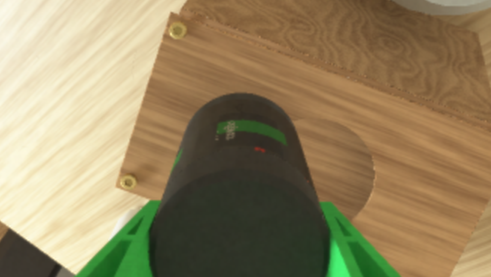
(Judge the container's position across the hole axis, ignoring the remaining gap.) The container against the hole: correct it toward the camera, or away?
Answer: away

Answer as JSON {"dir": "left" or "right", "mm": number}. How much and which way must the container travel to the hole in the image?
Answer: {"dir": "right", "mm": 29.7}

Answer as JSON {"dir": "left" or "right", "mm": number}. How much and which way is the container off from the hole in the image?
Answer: {"dir": "left", "mm": 29.7}

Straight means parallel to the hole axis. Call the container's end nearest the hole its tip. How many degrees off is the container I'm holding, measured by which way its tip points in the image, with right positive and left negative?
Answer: -5°

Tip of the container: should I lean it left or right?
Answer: Right.
